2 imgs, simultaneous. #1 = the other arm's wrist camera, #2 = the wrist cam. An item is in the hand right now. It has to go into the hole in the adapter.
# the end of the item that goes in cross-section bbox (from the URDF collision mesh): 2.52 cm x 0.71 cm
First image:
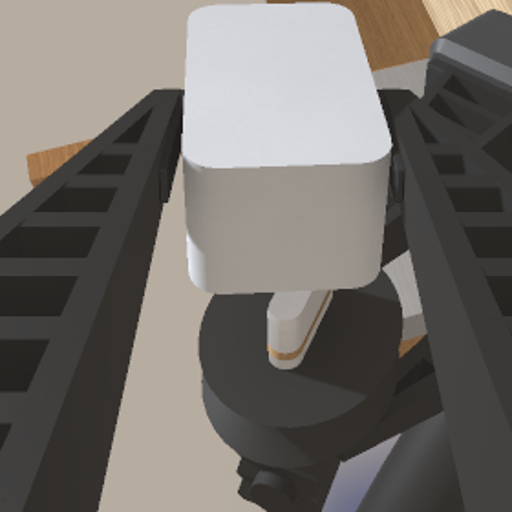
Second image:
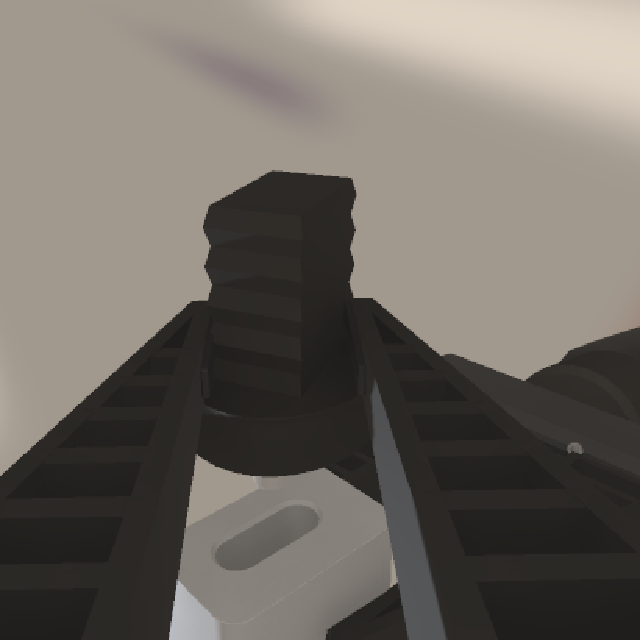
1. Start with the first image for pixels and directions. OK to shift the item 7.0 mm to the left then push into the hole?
No. Roll the item 27° clockwise, as seen from its back end. Then make that move, and push it straight in.
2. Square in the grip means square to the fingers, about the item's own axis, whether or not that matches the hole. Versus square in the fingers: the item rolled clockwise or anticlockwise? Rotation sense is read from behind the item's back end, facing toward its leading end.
Clockwise
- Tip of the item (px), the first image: [302, 276]
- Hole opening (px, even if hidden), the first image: [268, 183]
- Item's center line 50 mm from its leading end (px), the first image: [301, 431]
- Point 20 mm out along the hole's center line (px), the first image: [268, 261]
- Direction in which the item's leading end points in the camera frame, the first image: [-0.01, -0.87, -0.50]
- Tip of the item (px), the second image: [286, 456]
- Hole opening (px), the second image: [268, 532]
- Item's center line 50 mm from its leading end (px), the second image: [285, 242]
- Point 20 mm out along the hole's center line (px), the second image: [266, 460]
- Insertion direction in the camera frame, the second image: [0.02, 0.95, 0.32]
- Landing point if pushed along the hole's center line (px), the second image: [288, 547]
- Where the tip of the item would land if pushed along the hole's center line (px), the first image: [305, 182]
